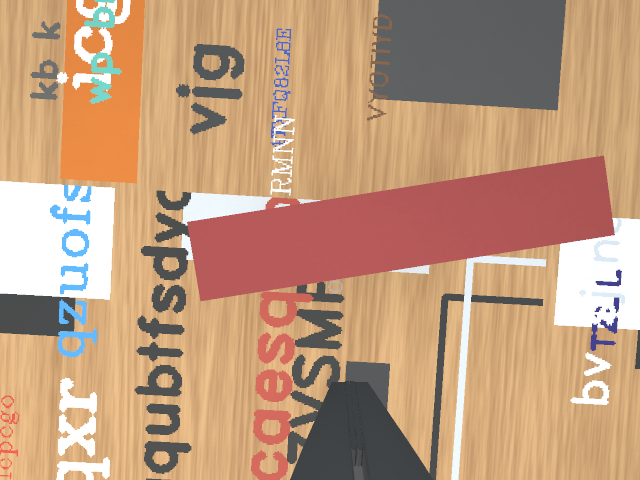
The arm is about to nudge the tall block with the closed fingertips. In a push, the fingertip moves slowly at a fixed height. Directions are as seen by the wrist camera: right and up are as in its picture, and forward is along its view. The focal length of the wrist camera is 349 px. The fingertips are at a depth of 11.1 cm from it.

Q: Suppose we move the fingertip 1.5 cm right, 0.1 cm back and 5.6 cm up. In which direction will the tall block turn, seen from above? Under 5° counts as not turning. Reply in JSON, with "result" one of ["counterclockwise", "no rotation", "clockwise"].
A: {"result": "counterclockwise"}

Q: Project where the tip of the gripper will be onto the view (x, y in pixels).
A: (398, 213)

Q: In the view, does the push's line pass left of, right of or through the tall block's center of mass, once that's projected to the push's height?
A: Right of it

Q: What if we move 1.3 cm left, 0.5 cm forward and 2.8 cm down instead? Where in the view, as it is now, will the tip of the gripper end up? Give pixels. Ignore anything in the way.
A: (308, 466)
